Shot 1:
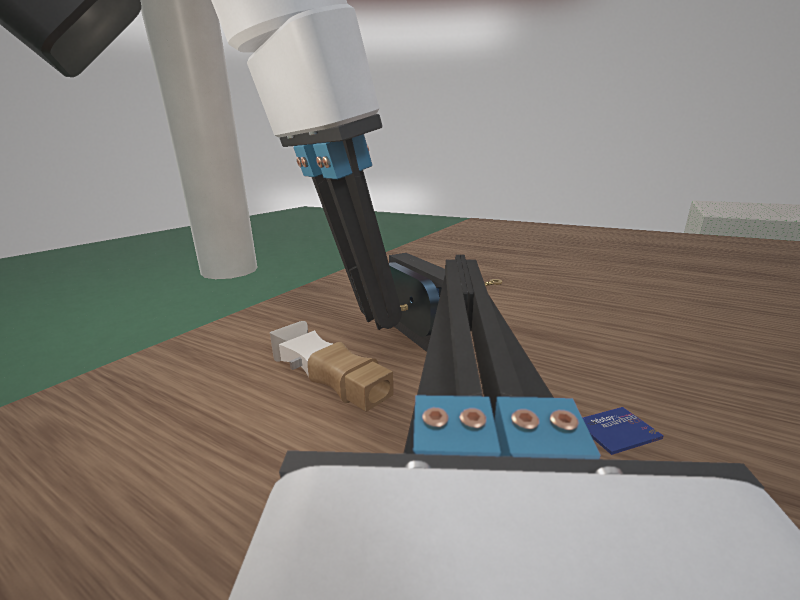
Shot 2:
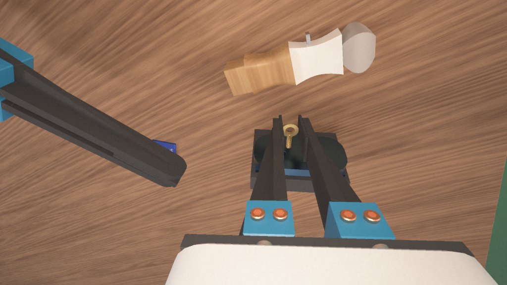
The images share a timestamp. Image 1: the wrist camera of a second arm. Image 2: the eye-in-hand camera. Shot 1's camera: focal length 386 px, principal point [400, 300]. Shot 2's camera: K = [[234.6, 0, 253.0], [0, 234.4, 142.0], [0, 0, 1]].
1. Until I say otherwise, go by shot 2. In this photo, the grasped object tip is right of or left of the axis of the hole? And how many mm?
3 mm right
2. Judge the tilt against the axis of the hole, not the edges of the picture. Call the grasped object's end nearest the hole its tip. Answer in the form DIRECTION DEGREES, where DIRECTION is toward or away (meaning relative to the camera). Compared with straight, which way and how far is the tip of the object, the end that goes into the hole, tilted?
away 3
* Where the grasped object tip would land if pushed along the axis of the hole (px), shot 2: [288, 147]
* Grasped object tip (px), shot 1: [406, 307]
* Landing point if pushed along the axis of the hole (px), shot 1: [408, 306]
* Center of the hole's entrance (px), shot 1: [411, 299]
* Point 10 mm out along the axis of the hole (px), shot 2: [284, 144]
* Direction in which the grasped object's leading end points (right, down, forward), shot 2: [0.05, 0.70, 0.71]
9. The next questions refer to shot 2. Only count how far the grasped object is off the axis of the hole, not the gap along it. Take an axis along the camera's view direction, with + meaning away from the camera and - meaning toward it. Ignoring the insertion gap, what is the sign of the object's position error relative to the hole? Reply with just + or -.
+
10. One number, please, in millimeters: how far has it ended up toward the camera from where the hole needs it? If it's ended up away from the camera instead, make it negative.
-7 mm
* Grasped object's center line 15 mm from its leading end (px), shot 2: [289, 133]
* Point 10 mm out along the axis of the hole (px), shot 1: [398, 302]
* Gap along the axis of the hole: 1 mm
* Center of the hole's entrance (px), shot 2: [283, 153]
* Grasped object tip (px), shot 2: [288, 146]
